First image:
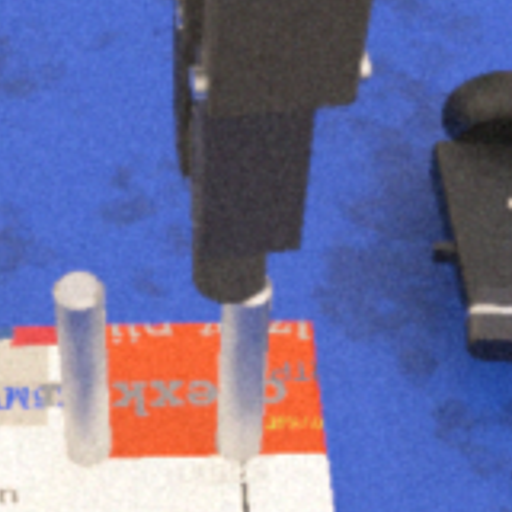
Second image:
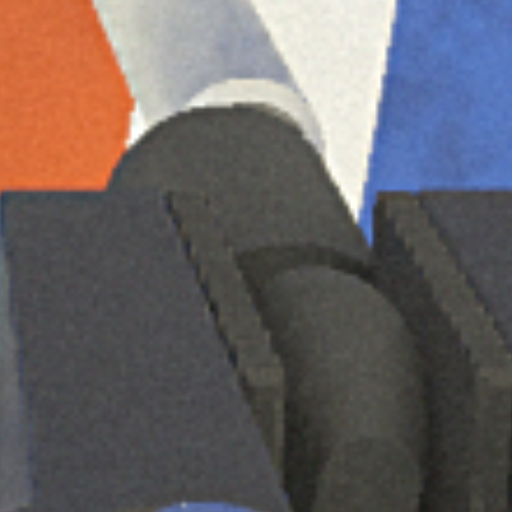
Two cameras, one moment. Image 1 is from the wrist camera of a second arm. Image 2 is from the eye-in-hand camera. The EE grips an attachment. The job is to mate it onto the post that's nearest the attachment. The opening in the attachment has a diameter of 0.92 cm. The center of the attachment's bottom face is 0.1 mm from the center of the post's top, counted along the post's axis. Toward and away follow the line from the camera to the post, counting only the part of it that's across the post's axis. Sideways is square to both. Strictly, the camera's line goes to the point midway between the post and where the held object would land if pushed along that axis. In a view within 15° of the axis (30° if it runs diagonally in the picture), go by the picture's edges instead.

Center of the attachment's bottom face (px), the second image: (217, 216)
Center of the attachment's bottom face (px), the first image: (228, 277)
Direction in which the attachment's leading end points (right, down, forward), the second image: [0.00, -0.26, 0.97]
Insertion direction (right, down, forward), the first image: [-0.02, 0.63, 0.78]
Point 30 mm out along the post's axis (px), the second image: (347, 362)
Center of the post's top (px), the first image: (248, 282)
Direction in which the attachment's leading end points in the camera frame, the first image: [-0.02, 0.63, 0.78]
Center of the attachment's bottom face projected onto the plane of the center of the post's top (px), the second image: (217, 215)
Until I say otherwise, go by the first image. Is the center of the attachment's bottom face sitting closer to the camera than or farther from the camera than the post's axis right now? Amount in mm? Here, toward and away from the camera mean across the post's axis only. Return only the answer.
0.9 mm farther
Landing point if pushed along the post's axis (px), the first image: (228, 278)
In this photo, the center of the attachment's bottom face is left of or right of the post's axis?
Left
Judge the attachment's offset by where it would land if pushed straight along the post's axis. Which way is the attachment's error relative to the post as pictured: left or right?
Left
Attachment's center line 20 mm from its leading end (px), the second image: (277, 348)
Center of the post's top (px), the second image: (248, 160)
